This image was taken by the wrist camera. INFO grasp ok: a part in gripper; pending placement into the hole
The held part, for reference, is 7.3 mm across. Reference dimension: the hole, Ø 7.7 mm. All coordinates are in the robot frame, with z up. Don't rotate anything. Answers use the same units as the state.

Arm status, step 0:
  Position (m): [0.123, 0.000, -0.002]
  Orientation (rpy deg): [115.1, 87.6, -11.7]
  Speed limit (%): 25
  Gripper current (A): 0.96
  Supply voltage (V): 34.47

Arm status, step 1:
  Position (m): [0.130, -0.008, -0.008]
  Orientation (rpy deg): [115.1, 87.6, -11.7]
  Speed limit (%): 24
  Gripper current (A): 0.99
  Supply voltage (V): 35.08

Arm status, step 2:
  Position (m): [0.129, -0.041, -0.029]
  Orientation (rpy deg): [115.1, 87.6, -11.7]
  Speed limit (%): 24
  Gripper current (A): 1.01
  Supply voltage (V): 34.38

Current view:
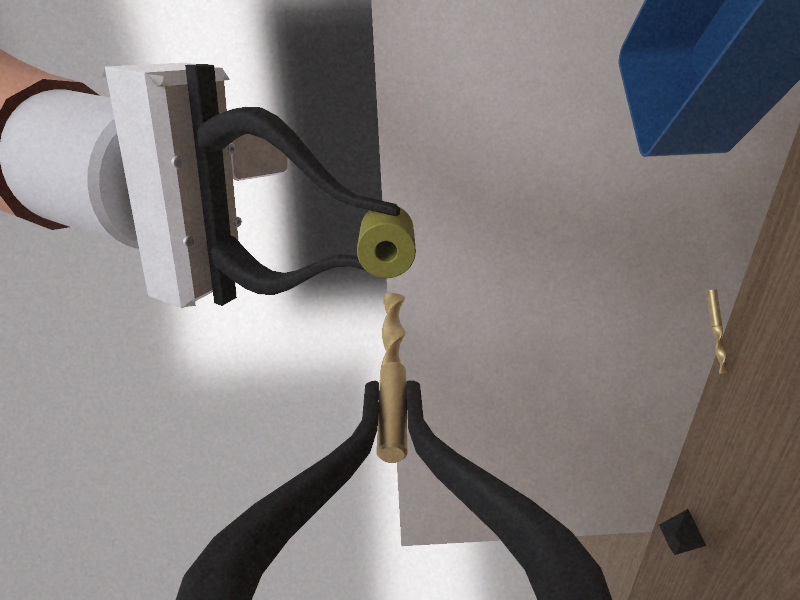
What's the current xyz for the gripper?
[0.129, -0.041, -0.029]
